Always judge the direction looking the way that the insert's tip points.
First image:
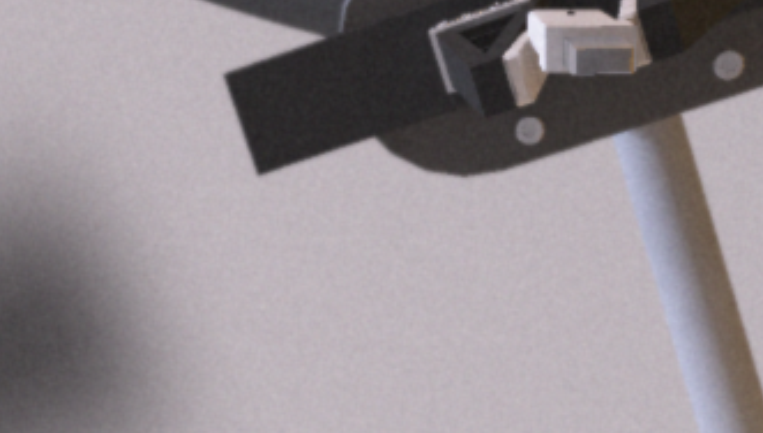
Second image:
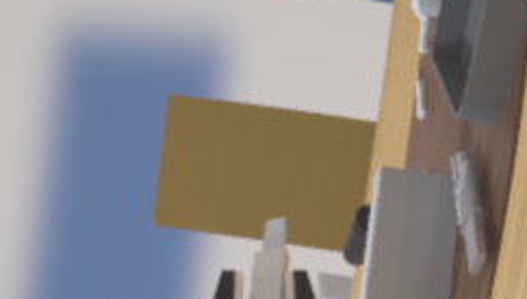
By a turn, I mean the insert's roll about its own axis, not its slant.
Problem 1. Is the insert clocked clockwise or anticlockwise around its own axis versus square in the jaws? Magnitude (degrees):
Anticlockwise, 19°
